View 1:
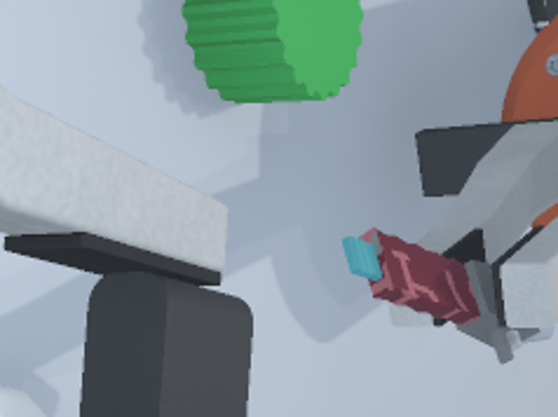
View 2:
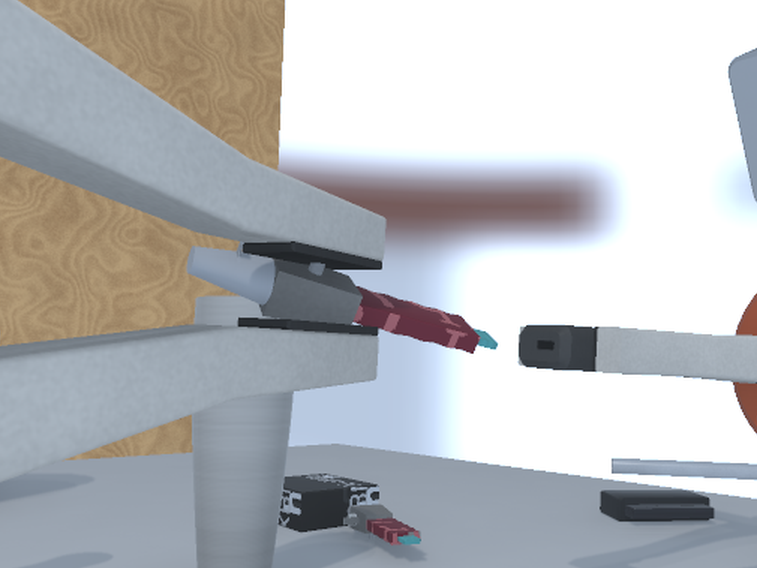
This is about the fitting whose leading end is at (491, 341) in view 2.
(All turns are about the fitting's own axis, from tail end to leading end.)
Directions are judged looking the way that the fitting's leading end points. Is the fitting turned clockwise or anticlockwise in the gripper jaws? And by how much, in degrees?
clockwise, 25°
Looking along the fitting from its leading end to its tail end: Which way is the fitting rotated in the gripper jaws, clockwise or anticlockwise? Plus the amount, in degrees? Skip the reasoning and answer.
anticlockwise, 25°
